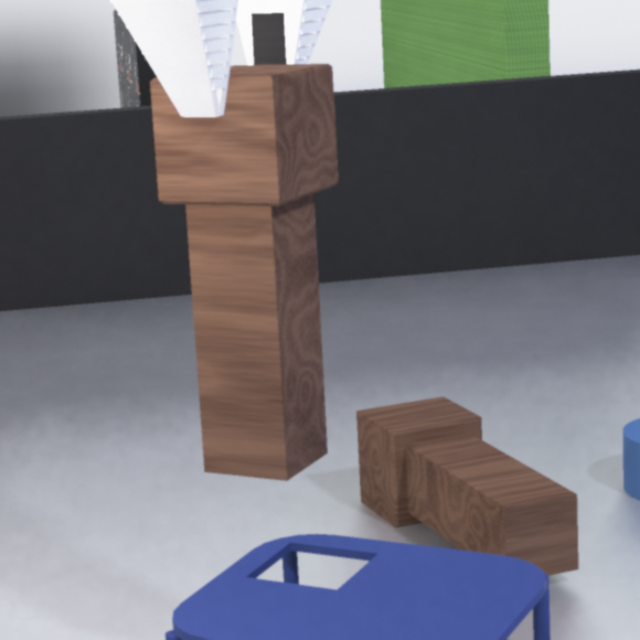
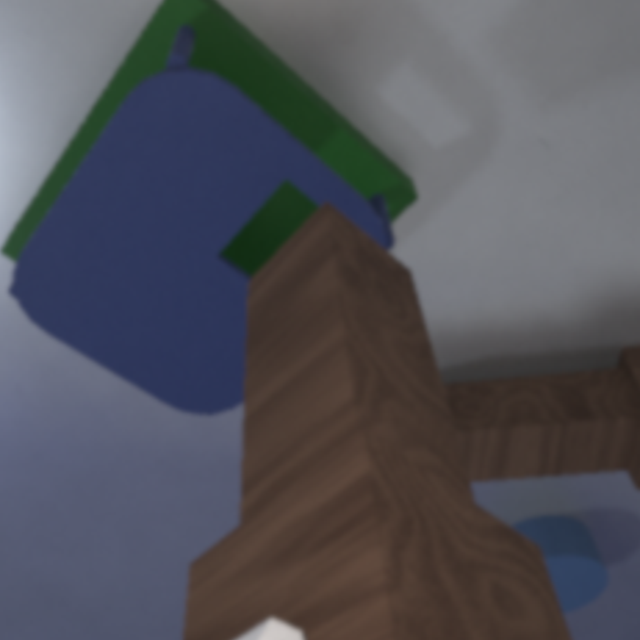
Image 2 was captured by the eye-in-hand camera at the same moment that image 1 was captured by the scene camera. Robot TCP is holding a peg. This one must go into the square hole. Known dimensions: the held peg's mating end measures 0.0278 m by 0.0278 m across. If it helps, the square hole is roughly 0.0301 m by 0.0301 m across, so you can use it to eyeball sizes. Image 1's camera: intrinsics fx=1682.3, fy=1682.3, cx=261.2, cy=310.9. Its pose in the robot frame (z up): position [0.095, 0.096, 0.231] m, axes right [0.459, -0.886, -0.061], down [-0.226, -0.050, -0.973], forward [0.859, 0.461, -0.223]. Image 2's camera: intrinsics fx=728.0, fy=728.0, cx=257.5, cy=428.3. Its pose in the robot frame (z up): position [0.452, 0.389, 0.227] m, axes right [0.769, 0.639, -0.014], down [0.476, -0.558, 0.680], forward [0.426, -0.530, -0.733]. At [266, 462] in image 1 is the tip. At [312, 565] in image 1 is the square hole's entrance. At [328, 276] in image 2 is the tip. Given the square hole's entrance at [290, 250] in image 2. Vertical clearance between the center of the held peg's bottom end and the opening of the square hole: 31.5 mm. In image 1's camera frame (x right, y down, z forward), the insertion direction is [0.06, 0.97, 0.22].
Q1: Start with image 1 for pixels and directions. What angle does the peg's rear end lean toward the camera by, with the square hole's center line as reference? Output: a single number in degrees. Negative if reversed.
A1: 0
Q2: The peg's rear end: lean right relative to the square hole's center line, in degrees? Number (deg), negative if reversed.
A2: 0
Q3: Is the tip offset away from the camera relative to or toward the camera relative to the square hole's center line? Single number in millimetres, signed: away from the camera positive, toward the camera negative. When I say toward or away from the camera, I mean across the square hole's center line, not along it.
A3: +5.8
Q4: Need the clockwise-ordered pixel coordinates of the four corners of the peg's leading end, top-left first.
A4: [204, 472], [247, 445], [327, 453], [287, 481]
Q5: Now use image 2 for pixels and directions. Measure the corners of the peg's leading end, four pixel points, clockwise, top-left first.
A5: [326, 200], [411, 270], [330, 342], [247, 282]
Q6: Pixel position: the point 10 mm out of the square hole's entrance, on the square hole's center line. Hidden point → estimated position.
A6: [291, 269]
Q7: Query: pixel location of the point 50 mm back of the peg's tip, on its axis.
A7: [345, 415]
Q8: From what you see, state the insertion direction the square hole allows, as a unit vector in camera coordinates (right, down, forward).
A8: [0.01, -0.68, 0.73]
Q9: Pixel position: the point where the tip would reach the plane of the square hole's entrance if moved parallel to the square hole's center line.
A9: [322, 216]
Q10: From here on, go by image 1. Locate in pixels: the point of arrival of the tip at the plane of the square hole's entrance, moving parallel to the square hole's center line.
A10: [272, 560]
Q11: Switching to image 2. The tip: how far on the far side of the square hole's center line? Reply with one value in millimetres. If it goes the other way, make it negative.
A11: -9.6
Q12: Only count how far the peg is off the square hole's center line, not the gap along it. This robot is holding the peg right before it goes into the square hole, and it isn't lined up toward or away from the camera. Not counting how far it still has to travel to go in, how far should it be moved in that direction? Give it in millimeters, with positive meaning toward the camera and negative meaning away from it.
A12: -9.6 mm
